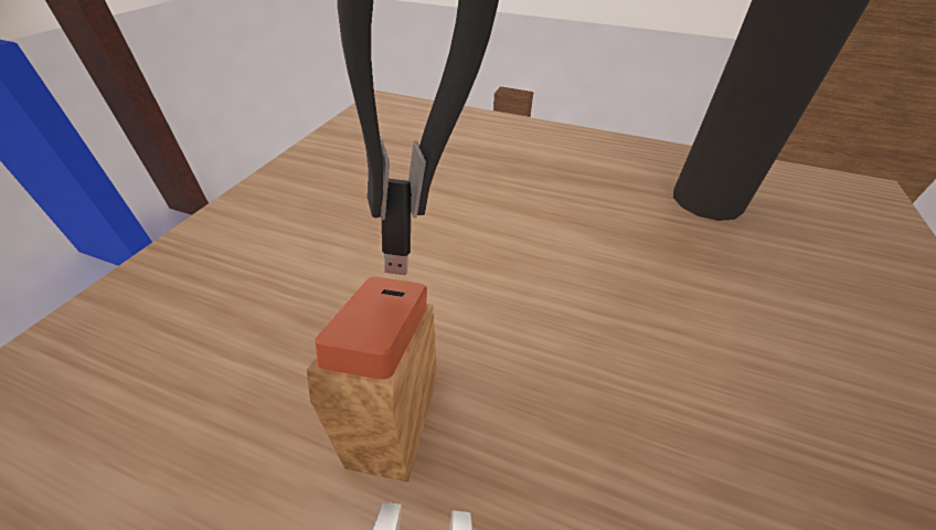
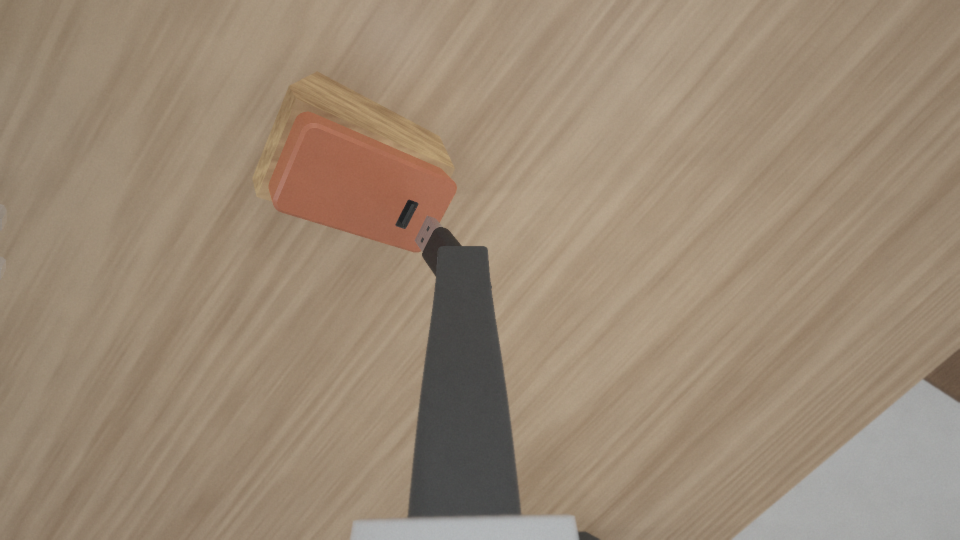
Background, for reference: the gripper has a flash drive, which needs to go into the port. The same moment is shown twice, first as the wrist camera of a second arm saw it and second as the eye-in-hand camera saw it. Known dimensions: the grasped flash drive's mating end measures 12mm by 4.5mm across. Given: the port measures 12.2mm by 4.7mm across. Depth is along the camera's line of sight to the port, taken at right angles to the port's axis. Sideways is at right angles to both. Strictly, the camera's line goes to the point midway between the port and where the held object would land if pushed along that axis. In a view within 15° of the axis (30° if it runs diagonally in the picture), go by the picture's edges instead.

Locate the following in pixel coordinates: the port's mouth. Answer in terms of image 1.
(393, 293)
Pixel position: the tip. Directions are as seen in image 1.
(396, 272)
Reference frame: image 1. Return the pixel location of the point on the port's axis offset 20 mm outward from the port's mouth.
(392, 260)
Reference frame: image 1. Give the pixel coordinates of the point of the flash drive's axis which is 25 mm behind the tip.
(396, 229)
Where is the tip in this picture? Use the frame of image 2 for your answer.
(425, 229)
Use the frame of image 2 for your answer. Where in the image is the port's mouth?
(406, 214)
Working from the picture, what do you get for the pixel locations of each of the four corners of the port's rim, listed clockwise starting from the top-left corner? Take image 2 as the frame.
(408, 199), (418, 203), (405, 228), (395, 225)
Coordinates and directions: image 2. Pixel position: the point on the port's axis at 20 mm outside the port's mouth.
(423, 236)
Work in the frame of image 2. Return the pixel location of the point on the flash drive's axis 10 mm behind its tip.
(433, 241)
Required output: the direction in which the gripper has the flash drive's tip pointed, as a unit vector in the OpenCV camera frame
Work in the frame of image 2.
[-0.42, -0.52, 0.75]
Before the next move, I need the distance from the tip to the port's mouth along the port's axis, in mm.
10.3
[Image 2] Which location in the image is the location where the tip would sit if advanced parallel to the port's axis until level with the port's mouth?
(416, 218)
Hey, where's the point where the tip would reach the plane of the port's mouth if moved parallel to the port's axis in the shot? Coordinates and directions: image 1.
(396, 288)
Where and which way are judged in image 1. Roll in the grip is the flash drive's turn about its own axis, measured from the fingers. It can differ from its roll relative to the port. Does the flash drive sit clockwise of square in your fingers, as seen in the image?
Yes
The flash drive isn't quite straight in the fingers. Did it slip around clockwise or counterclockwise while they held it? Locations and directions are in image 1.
It slipped around clockwise, 30 degrees.
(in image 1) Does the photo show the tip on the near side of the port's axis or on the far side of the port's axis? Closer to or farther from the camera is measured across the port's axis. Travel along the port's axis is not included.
far side
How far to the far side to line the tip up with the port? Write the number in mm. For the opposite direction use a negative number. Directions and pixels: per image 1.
-4.6
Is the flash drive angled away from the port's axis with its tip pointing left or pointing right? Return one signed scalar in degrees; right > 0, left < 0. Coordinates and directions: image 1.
0
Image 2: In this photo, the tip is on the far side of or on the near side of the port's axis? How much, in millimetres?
4.4 mm to the far side
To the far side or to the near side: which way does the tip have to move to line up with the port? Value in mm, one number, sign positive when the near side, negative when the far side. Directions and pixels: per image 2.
4.4
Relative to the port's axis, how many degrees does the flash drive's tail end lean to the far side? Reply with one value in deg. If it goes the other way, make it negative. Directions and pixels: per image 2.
0
